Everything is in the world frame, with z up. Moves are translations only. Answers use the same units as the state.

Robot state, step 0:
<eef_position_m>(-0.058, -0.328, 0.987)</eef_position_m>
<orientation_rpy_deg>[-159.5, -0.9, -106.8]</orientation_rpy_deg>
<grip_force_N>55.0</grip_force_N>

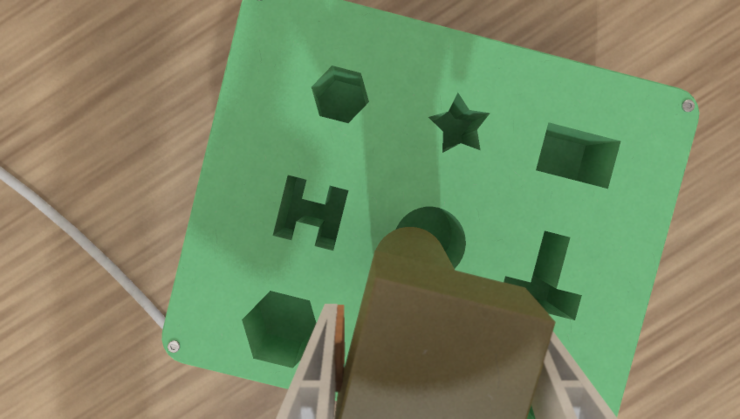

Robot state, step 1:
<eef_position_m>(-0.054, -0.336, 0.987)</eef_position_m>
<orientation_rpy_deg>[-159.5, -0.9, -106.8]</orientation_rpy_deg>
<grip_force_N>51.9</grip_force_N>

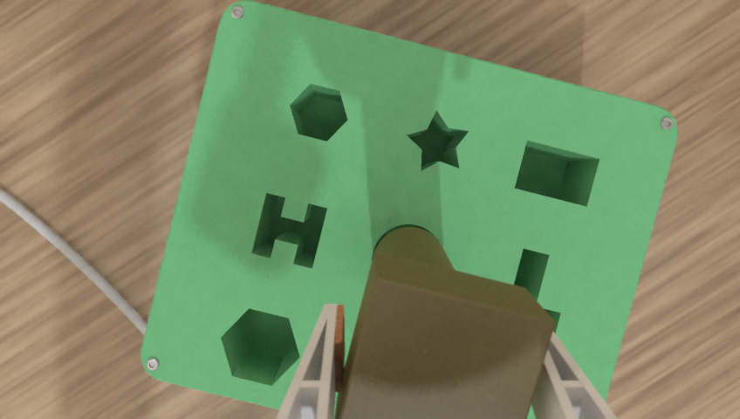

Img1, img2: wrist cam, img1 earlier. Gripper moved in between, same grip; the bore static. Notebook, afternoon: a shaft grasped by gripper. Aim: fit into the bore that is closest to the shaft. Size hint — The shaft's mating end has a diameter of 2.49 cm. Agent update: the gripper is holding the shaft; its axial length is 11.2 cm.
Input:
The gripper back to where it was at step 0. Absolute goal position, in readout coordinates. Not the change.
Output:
(-0.058, -0.328, 0.987)

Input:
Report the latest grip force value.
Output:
51.9 N

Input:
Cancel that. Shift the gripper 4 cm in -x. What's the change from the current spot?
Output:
(-0.040, 0.000, 0.000)
